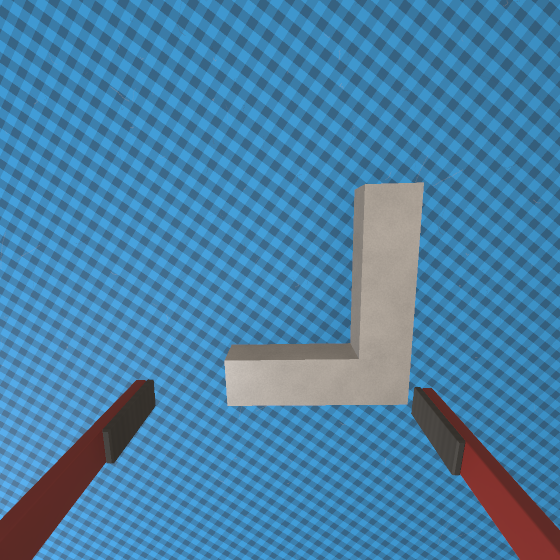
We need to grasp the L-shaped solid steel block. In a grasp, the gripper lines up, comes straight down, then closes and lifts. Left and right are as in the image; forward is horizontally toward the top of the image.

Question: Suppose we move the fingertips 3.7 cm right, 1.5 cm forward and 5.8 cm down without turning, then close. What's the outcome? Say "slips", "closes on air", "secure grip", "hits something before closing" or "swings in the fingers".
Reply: secure grip

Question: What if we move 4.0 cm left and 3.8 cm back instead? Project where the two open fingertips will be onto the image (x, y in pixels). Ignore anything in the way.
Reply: (69, 470) and (306, 479)

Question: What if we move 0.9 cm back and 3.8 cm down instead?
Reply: (189, 364) and (378, 369)

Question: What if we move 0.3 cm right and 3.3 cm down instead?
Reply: (191, 354) and (389, 359)

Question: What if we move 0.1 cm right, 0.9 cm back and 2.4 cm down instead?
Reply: (182, 379) and (389, 385)
